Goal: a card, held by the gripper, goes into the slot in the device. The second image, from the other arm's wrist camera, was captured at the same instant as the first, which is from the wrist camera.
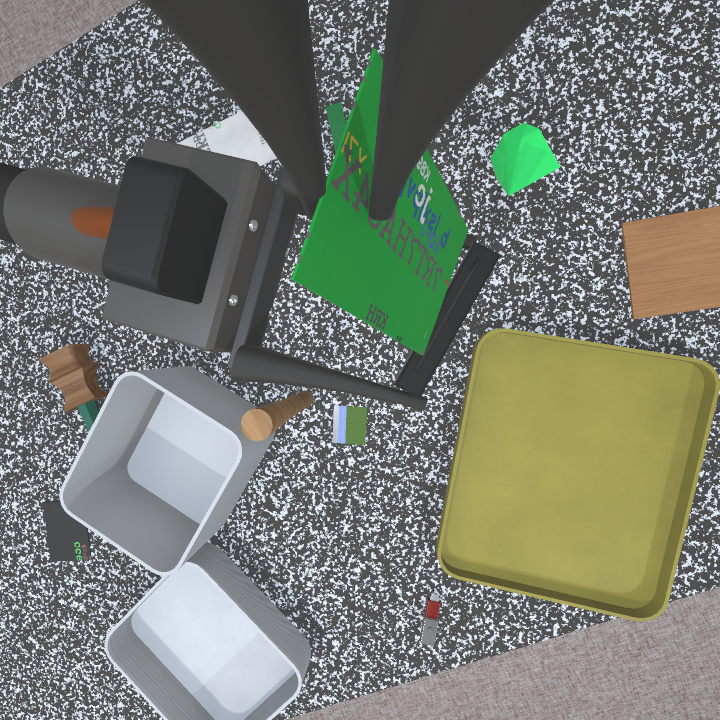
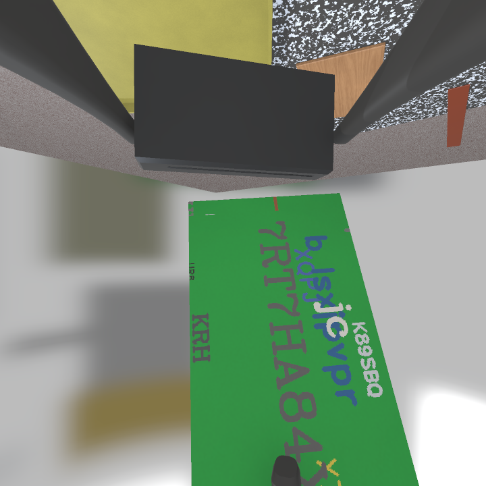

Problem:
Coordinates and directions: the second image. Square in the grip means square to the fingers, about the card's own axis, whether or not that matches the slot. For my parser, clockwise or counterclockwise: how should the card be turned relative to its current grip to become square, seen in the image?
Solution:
counterclockwise
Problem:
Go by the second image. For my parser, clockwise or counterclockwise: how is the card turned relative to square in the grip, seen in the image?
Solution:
clockwise
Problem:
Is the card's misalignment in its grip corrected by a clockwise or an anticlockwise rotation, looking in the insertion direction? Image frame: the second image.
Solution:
Anticlockwise
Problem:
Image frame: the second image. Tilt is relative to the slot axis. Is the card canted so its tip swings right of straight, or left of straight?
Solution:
Left
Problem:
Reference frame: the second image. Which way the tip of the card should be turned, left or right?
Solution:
It should be turned to the right.
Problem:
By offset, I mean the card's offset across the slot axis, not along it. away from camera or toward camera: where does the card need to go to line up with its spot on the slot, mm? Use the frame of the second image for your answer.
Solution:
away from camera, 3.7 mm
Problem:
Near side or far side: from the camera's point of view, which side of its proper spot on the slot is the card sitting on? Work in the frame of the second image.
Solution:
Near side
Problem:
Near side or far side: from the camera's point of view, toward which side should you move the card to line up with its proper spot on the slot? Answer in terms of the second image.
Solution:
Far side
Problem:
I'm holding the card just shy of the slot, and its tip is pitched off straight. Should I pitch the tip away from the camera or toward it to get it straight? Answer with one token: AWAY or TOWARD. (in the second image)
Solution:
TOWARD
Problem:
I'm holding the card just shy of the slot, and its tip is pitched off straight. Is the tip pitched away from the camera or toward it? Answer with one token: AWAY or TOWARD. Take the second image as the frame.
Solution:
AWAY
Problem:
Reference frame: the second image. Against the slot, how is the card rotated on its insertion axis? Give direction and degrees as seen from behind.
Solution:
Anticlockwise 10°
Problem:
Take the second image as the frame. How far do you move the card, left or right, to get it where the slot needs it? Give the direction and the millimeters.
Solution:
7.4 mm left
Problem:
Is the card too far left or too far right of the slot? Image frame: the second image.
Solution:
right
